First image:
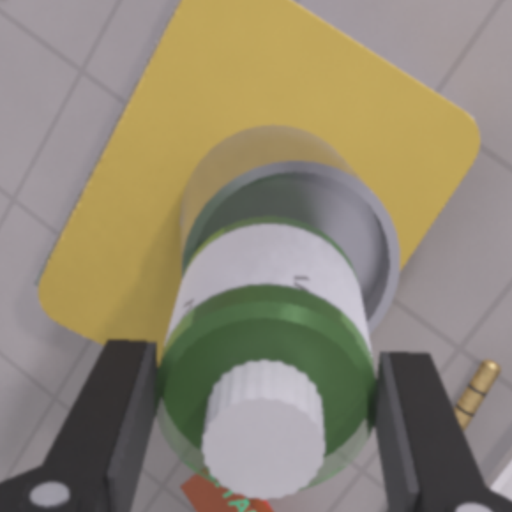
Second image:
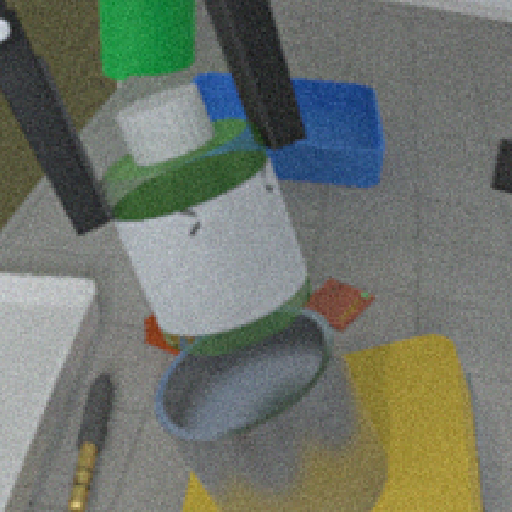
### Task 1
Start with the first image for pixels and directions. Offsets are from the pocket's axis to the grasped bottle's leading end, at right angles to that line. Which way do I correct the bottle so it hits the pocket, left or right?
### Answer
right

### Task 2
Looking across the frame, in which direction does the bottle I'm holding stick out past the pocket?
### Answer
To the left.

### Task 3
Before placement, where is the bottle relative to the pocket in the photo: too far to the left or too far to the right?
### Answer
It's too far to the left.

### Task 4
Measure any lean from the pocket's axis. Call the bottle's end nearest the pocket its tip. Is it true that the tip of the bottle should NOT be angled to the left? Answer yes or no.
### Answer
no

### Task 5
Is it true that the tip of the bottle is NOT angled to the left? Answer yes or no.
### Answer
yes

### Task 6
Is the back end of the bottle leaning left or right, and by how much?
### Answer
Left, 8°
